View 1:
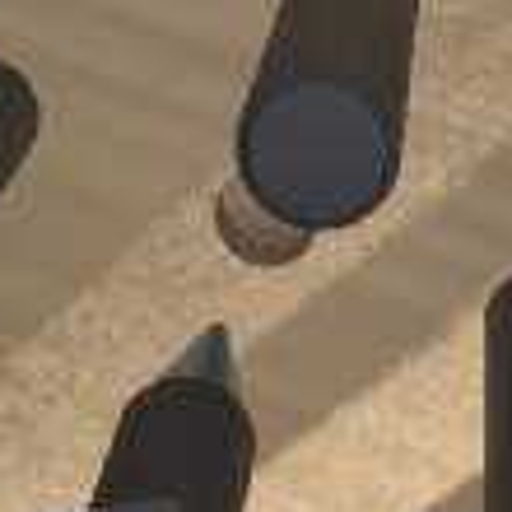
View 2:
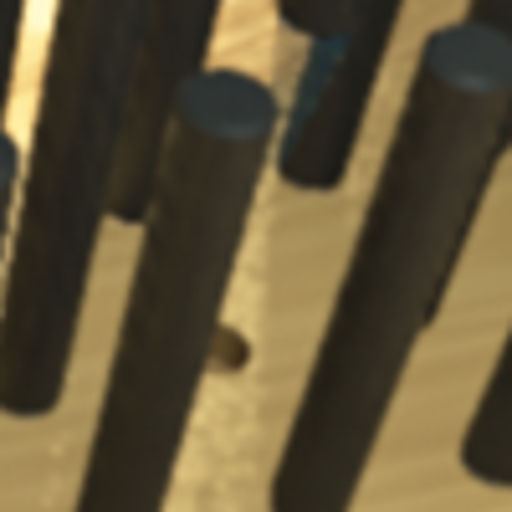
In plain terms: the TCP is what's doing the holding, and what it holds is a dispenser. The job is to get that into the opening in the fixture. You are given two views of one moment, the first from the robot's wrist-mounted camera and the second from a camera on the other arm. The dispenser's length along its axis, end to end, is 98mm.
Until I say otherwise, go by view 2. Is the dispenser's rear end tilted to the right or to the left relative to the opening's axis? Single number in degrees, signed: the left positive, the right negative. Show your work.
Tip at (273, 165)
20 mm back along its center line: (310, 39)
If it were straight, that would be at (310, 39)
The difference has a component of 0.5 px to the left
At about 8.69 px/mm, that's 0.5 / 8.69 = 0.1 mm
Its rear end leans asin(0.1 / 20) = 0° that way
Final answer: 0

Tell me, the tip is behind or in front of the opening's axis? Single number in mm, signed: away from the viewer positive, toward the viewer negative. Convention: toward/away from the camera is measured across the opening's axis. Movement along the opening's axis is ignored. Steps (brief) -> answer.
View 2: tip at (273, 165), opening at (215, 348)
View 1: tip at (216, 333), opening at (266, 216)
Let g be the gap along the axis, d the offset away from view 2's camera, and s the offset to the right in view 2
s ≈ 0.4 mm
In view 2 it looks 23.3 mm out along the axis: 0.7 g + 0.72 d = 23.3
In view 1 it looks -1.4 mm across the axis (right is positive): -0.65 d - 0.76 s = -1.4
Solving: g = 31.6 mm, d = 1.7 mm
Final answer: 1.7

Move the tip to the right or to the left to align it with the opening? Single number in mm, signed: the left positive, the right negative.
0.4

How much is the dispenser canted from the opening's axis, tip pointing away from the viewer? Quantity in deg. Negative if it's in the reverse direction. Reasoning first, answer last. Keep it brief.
If it were straight, the dispenser would be seen about 49° from end-on
It's seen about 48° from end-on
Its rear end leans 49 - 48 = 1° toward the viewer, so its tip points away from the viewer
Final answer: 1
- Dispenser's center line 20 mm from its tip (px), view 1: (192, 420)
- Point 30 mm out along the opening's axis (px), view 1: (238, 319)
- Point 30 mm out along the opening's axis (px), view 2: (263, 184)
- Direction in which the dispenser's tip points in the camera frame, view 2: [-0.08, 0.60, 0.80]
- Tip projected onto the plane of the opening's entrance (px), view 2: (221, 340)
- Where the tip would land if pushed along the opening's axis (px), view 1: (249, 222)
